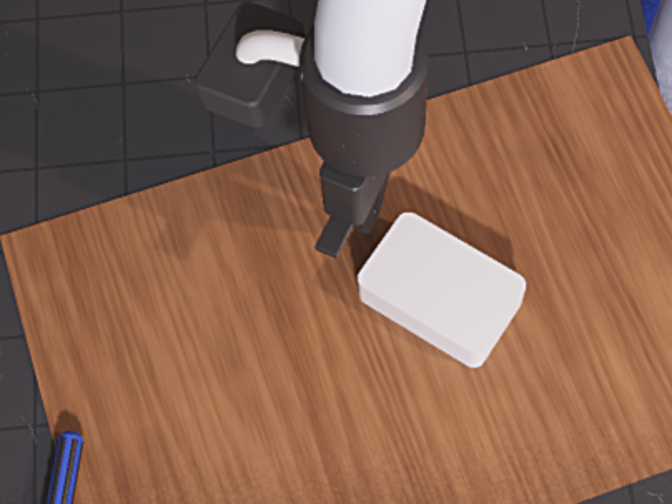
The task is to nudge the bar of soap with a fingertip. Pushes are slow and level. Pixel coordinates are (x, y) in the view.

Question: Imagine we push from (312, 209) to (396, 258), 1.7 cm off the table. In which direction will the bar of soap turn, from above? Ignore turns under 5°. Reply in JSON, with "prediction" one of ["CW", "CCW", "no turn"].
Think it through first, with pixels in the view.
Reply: In the view, it goes mostly right.
The center of mass is at (441, 289).
The push's line passes through the center of mass.
Pushing right, through the center of mass, slides it with almost no turn.
Answer: {"prediction": "no turn"}
